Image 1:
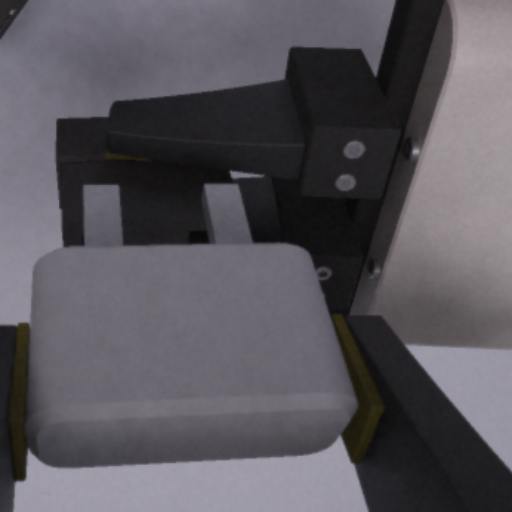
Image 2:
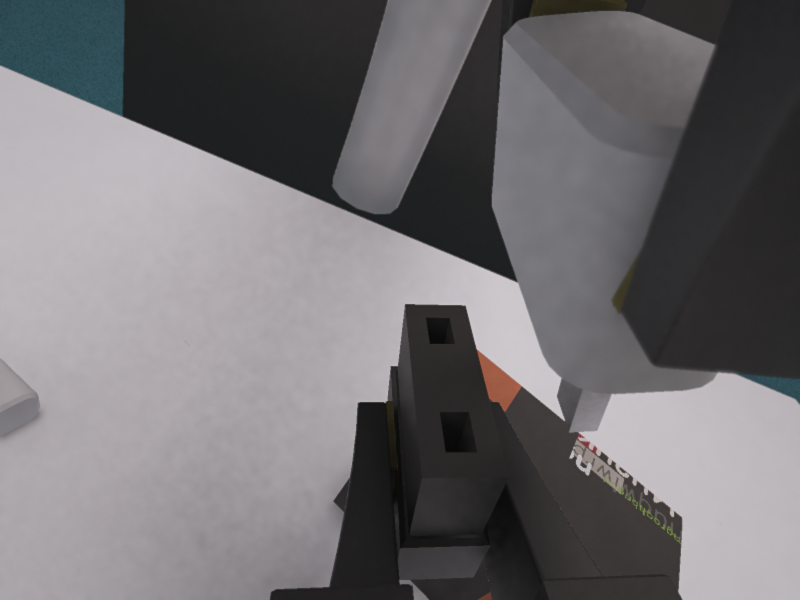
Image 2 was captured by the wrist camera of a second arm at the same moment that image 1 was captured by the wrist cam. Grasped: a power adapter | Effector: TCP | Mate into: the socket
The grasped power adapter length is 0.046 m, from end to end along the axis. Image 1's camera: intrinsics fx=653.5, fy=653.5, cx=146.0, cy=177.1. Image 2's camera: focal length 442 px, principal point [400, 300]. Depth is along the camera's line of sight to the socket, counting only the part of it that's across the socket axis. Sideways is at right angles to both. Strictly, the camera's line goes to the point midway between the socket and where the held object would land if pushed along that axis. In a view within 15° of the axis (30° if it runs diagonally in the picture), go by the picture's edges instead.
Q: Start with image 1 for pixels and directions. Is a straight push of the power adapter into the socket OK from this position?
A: No. Tilt the power adapter's rear end 8° closer to the camera, pivoting on its tip. Roll it 3° counterclockwise, as seen from its rear end. Shift the power adapter 3.0 mm left and 17.2 mm farther from the camera. Then push it straight in.

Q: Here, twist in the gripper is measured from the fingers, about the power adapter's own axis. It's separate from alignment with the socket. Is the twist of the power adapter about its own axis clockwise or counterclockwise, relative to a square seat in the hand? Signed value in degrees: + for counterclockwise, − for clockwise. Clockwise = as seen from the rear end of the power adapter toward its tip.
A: 0
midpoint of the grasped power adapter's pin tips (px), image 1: [160, 190]
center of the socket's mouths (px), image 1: [152, 241]
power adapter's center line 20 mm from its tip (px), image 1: [172, 279]
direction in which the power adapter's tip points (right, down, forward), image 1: [-0.08, -0.71, 0.70]
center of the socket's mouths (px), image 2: [447, 375]
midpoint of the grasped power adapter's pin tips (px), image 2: [555, 359]
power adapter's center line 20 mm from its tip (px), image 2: [578, 263]
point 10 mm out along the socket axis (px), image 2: [457, 334]
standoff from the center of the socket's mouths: 5.1 mm
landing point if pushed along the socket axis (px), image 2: [546, 378]
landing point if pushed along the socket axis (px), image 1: [157, 173]
